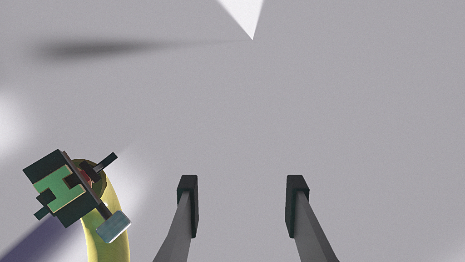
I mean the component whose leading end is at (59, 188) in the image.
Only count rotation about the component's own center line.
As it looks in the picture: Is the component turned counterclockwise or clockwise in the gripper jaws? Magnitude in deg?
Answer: Clockwise, 6°
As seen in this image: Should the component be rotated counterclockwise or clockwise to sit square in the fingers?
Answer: Counterclockwise
